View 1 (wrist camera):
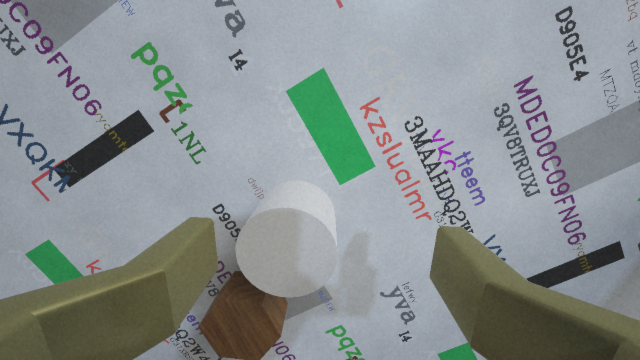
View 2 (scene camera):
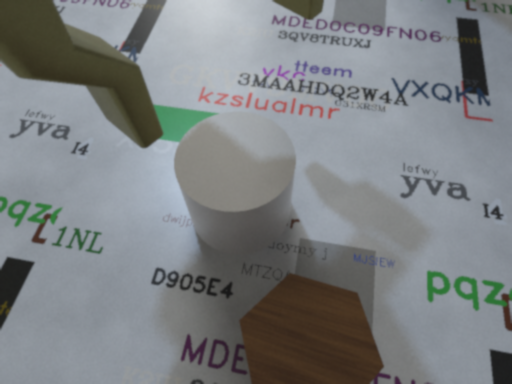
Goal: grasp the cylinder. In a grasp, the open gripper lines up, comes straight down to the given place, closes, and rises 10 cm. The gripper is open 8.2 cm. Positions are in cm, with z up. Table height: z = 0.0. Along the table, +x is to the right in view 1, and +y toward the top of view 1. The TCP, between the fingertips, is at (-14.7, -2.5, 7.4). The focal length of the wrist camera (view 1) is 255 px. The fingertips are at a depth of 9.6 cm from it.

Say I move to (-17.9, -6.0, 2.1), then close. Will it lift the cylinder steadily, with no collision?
Yes

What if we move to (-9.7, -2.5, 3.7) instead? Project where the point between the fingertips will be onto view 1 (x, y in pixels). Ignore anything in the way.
(423, 211)

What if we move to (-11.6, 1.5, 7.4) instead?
(420, 143)

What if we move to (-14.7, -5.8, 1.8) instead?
(324, 246)

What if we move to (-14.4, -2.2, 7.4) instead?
(334, 241)
